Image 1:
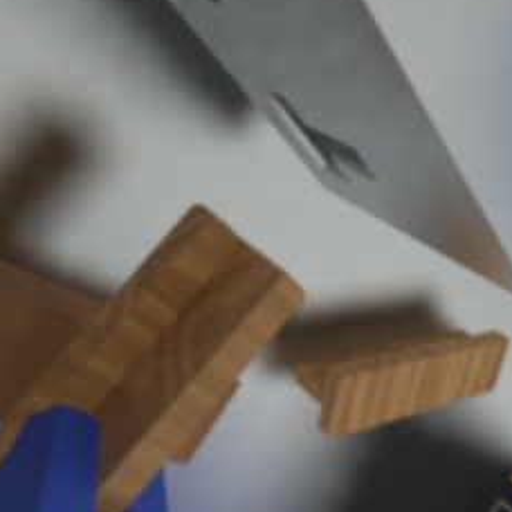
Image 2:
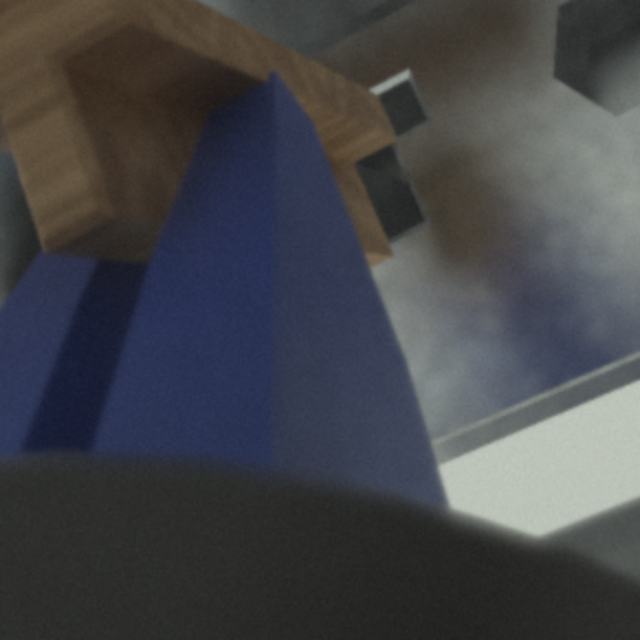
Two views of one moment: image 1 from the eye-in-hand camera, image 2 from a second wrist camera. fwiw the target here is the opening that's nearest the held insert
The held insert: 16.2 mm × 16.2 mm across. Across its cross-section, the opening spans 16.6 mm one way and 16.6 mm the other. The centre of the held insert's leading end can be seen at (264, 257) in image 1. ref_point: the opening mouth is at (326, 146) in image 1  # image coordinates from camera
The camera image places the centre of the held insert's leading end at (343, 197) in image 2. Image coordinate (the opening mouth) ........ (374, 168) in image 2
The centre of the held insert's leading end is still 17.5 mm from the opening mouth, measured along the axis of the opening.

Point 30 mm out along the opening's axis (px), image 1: (183, 311)
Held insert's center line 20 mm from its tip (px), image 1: (163, 374)
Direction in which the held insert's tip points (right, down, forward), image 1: [0.64, -0.76, 0.07]
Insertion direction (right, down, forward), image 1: [0.64, -0.76, 0.07]
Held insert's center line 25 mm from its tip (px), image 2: (246, 172)
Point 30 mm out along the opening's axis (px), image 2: (277, 135)
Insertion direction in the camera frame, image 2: [0.39, 0.21, 0.90]
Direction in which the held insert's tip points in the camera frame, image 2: [0.39, 0.21, 0.90]
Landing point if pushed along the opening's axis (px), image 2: (393, 210)
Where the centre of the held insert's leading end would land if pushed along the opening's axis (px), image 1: (350, 157)

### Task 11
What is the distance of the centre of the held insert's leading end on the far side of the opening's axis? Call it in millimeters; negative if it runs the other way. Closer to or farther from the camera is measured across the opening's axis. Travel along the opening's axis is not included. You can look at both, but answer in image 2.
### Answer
-3.8

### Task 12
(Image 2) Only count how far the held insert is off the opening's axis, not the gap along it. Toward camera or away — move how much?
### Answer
3.8 mm away from the camera.
